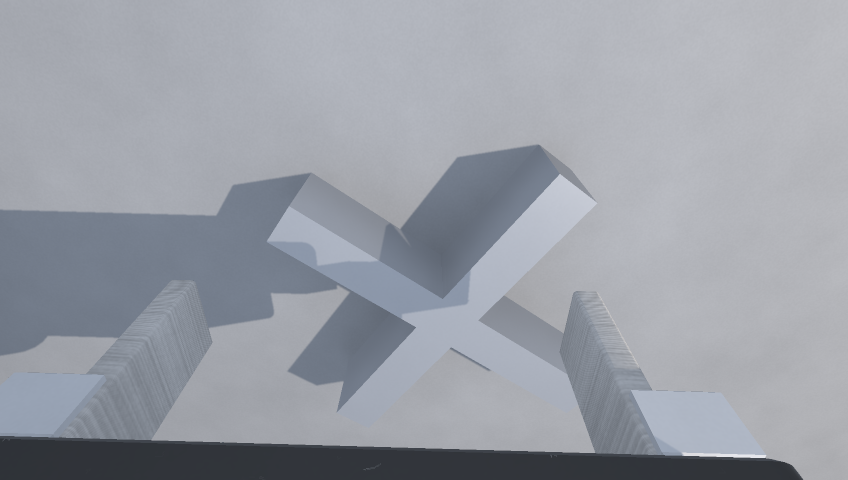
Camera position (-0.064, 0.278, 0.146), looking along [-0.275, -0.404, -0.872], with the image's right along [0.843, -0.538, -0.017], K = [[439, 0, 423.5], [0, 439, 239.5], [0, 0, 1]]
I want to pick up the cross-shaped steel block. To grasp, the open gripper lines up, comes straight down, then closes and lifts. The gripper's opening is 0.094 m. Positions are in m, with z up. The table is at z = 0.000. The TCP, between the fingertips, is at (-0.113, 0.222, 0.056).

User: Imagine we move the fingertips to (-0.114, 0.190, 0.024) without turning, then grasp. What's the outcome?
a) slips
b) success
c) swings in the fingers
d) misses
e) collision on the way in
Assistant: b
